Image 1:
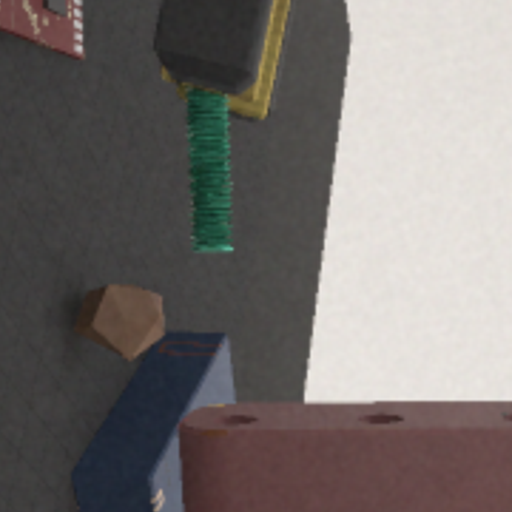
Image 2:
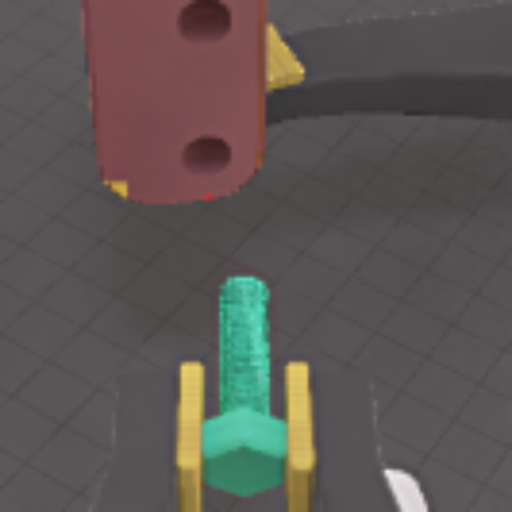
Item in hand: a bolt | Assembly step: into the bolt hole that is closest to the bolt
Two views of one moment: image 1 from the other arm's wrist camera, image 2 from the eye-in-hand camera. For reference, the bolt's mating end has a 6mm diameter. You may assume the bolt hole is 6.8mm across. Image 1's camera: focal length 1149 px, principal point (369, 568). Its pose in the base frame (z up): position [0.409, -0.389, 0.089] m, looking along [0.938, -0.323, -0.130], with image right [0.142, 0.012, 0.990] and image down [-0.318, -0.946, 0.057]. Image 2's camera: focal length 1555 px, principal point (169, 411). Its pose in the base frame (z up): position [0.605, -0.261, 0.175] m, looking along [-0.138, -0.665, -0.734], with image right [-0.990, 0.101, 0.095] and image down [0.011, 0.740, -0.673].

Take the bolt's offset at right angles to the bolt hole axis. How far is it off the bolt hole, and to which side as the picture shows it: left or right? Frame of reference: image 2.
1.6 mm to the right
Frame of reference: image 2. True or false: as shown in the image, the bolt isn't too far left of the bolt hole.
True
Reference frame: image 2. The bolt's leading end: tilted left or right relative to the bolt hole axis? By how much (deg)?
7 degrees right
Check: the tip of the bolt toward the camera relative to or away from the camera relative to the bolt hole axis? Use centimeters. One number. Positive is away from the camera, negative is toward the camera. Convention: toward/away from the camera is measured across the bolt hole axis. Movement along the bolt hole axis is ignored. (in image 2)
+0.20
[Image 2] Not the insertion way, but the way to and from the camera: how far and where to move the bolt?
2.0 mm closer to the camera
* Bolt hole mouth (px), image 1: (234, 420)
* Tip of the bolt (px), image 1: (212, 250)
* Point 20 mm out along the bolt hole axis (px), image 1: (228, 280)
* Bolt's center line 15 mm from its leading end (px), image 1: (208, 136)
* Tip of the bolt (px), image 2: (243, 292)
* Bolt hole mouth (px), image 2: (206, 156)
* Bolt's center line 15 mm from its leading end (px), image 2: (244, 382)
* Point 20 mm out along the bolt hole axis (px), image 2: (225, 260)
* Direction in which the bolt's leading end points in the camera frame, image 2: [0.03, -0.76, 0.65]
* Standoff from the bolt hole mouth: 2.41 cm
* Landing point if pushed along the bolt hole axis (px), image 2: (220, 165)
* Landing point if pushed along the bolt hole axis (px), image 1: (221, 422)
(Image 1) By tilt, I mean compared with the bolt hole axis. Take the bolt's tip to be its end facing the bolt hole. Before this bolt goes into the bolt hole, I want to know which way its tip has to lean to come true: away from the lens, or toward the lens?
Away from the lens
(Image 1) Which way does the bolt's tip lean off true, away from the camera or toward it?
Toward
